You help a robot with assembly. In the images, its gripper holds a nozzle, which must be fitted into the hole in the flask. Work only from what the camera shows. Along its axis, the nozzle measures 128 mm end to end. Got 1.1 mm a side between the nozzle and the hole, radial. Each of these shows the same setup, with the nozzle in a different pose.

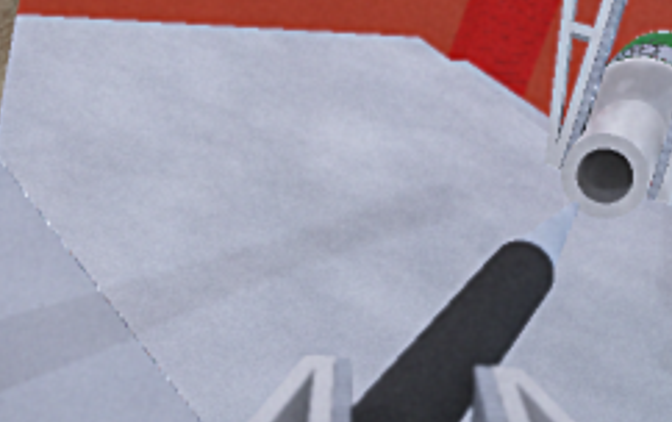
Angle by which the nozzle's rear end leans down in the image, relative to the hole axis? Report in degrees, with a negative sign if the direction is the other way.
0

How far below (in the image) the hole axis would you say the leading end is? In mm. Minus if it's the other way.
4

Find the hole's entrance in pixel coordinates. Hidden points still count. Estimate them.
(604, 176)

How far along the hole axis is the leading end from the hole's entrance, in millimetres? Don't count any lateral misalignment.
Unclear when looking along the axis: roughly 0 to 23 mm. A side view would settle it.

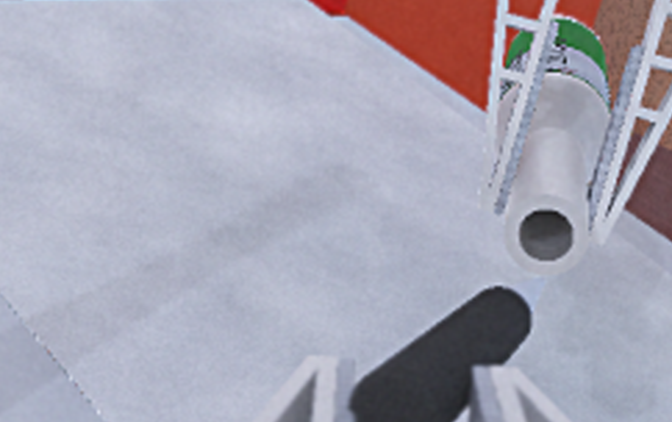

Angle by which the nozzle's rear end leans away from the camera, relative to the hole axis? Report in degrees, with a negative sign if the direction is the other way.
-12

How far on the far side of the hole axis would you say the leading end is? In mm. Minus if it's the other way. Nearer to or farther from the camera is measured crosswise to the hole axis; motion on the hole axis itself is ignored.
5

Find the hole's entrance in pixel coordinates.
(546, 235)

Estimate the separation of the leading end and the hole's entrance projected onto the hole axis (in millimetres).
11 mm
